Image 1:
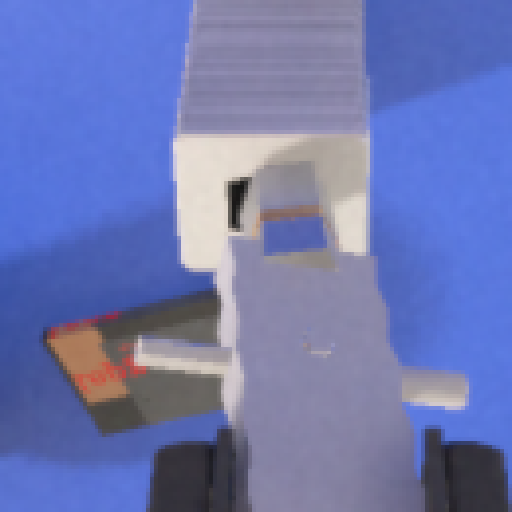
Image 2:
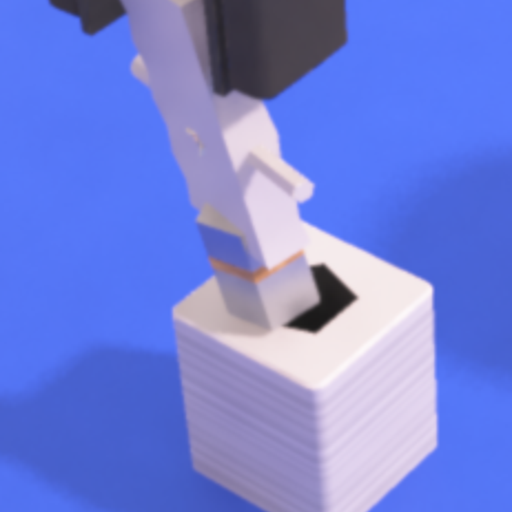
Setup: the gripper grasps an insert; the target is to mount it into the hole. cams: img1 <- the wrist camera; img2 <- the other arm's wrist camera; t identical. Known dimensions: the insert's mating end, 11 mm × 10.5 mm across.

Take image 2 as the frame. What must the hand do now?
Swing the insert's tail end 10.0° to the right, pivoting on its tip. Twist it 16.2° anticlockwise, as seen from its tail end. Shift the insert 3.2 mm to the right and 1.1 mm away from the viewer. Then push it straight in.
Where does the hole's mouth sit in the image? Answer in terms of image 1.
(273, 206)
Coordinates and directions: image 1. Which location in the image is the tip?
(285, 194)
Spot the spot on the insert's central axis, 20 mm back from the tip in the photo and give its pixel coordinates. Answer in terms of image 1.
(303, 320)
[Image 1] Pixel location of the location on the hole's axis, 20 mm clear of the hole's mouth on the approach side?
(266, 349)
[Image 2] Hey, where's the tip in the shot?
(275, 299)
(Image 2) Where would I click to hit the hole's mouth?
(302, 297)
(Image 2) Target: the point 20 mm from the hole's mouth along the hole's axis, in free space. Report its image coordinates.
(291, 164)
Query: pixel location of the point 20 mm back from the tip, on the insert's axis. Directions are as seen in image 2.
(232, 170)
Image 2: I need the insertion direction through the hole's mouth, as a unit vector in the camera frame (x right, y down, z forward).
[0.03, 0.76, 0.65]
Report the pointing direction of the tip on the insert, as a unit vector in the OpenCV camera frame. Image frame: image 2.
[0.20, 0.74, 0.65]
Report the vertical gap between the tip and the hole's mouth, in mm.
1.1
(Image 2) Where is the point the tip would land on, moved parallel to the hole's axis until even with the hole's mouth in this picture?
(276, 306)
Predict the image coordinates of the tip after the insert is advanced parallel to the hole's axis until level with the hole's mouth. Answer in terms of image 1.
(285, 188)
